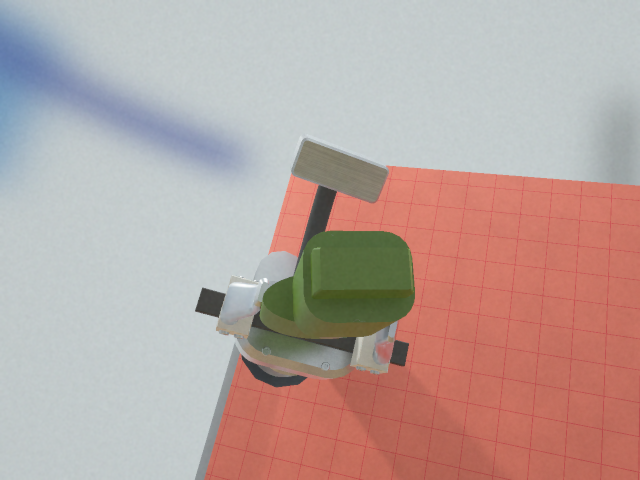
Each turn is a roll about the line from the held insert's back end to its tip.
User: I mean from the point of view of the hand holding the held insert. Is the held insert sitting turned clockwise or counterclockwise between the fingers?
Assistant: clockwise
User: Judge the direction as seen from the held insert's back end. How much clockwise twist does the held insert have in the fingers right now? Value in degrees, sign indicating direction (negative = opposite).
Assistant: 15
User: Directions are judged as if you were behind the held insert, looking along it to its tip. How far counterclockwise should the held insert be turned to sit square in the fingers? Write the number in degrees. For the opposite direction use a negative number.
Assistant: 15
